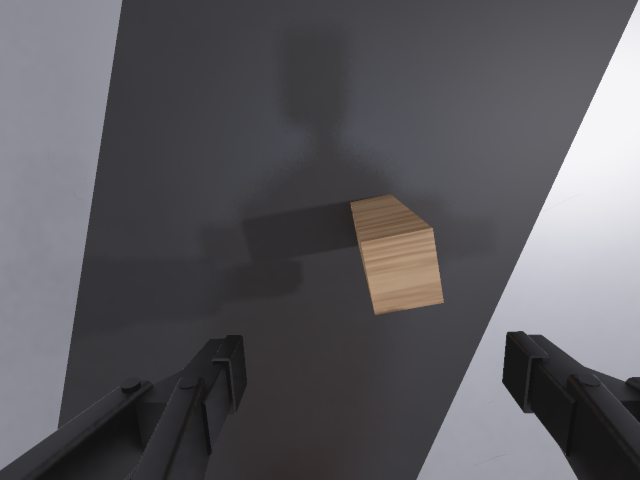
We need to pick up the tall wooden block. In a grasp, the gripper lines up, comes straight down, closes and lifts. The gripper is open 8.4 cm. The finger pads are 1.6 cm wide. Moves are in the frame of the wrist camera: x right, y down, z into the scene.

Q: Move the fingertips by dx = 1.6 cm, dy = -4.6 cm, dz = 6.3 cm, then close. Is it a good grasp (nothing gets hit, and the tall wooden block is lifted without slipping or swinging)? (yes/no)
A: yes
